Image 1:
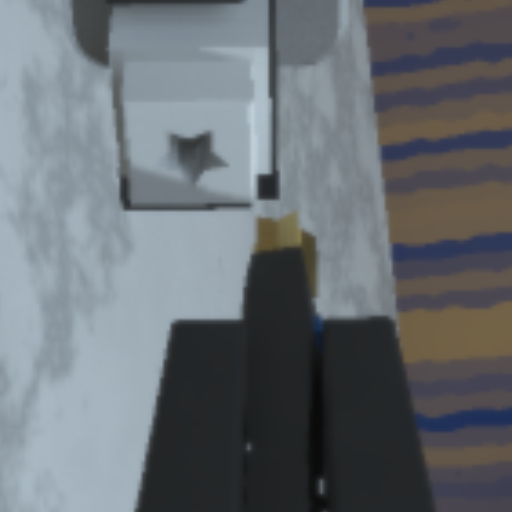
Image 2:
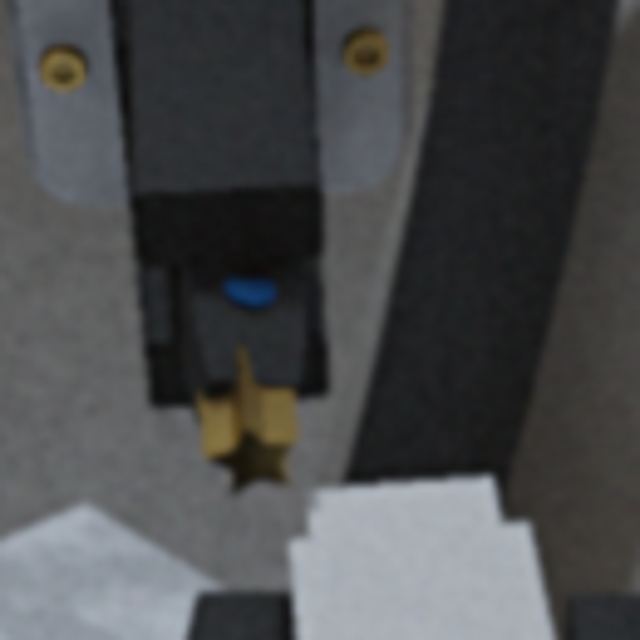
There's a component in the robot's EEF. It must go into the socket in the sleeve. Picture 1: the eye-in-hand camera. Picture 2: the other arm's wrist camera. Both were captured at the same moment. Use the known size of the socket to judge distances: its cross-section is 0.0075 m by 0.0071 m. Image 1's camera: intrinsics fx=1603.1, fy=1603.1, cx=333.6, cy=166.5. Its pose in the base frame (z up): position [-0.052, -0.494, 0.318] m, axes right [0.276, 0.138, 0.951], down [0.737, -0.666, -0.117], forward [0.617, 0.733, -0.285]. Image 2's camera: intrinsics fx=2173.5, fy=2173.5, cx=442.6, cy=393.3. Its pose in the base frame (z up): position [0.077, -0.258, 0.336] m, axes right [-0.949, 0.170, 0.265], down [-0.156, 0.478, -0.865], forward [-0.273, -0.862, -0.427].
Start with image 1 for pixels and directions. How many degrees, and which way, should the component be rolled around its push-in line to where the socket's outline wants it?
10° clockwise.
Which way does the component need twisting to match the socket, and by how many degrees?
Clockwise, 10°
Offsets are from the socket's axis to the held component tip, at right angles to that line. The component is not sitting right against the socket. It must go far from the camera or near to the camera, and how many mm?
Near to the camera, by 9.4 mm.
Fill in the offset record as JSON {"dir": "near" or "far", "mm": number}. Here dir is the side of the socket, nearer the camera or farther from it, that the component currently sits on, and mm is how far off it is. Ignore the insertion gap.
{"dir": "far", "mm": 9.4}
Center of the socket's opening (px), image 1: (190,156)
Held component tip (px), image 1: (281,233)
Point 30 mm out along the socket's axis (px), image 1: (180,392)
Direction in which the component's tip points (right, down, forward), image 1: [-0.03, -0.63, 0.77]
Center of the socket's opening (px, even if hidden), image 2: (399,546)
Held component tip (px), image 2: (253,461)
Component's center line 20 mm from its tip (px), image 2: (240,286)
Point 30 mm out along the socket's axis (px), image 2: (361,290)
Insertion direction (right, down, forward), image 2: [0.12, 0.63, -0.77]
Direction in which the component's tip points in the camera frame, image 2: [0.12, 0.62, -0.77]
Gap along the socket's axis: 0.2 mm
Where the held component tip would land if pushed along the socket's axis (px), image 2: (253,463)
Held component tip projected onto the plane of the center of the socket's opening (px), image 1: (281,231)
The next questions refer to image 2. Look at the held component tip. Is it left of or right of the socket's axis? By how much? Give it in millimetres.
Left, 9.2 mm
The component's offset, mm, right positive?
-9.2 mm
